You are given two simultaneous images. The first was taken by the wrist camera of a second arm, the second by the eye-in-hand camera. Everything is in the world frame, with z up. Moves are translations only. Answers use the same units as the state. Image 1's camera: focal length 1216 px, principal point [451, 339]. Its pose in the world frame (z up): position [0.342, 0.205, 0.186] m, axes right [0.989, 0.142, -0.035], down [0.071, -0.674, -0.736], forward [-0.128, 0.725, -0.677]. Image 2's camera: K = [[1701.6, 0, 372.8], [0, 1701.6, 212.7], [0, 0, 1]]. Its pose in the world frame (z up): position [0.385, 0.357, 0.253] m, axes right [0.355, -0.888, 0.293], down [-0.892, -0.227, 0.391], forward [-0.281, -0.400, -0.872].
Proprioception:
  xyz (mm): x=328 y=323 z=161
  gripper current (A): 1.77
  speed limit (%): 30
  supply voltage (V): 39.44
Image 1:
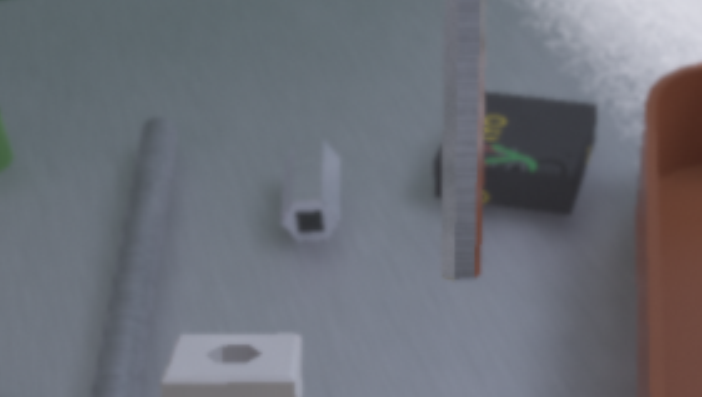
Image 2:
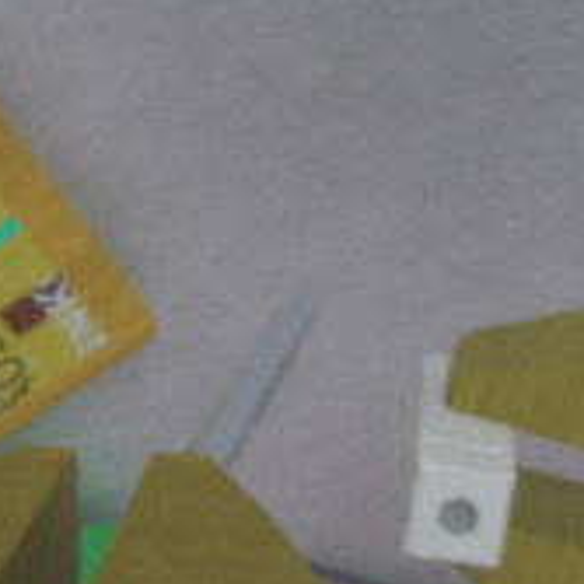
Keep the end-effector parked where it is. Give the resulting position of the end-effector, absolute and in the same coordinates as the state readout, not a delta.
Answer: x=328 y=323 z=161
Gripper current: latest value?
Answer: 1.77 A
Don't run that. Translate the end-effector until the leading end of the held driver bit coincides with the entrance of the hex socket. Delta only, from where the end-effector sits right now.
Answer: x=-16 y=-21 z=8
